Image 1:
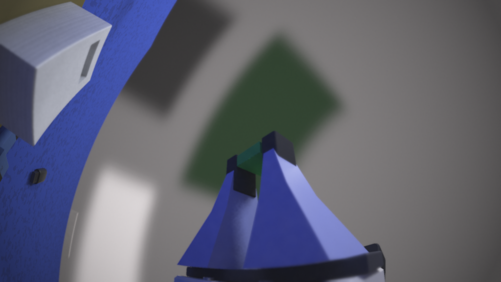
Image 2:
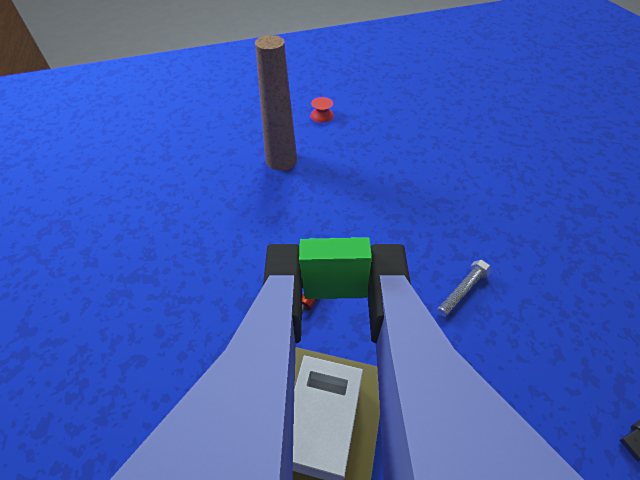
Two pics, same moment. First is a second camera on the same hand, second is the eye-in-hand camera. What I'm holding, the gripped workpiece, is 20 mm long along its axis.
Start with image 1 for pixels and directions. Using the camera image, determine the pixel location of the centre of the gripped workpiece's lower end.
[247, 154]
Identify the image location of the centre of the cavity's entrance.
[88, 62]
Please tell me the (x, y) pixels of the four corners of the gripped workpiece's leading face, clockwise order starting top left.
[237, 155], [259, 140], [259, 152], [236, 166]
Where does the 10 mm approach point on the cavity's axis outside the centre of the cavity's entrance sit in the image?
[106, 72]
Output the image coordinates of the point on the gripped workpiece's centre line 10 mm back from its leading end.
[261, 160]
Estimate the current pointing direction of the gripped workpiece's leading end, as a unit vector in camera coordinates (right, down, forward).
[-0.75, -0.40, -0.53]
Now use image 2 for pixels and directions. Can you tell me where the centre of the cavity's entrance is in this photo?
[327, 383]
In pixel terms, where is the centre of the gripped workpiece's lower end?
[335, 288]
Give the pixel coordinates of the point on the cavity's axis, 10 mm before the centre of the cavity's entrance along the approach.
[327, 376]
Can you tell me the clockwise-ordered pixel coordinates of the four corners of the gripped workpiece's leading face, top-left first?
[305, 279], [365, 278], [367, 298], [304, 299]
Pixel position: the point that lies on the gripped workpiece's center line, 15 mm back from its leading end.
[335, 259]
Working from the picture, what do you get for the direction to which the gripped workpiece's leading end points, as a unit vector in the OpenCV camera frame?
[0.04, 0.62, 0.78]
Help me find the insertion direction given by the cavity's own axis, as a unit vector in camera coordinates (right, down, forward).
[0.00, 0.62, 0.79]
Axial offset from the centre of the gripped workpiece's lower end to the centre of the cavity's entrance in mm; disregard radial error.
89 mm
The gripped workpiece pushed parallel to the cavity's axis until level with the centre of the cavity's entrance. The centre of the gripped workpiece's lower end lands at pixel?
[329, 383]
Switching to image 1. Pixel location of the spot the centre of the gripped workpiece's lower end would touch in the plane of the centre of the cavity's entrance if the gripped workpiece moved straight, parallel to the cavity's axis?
[87, 64]
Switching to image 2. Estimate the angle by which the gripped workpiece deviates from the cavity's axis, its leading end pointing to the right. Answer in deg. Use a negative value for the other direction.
+2
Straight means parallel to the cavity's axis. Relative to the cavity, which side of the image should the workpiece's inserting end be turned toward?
Left
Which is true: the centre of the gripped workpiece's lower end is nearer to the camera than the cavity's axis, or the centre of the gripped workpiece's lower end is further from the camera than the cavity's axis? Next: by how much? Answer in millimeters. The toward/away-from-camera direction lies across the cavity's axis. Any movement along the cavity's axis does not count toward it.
0 mm
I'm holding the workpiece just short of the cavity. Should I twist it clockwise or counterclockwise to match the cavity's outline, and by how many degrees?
Clockwise, 14 degrees.
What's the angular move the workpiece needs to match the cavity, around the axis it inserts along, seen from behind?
14 degrees clockwise
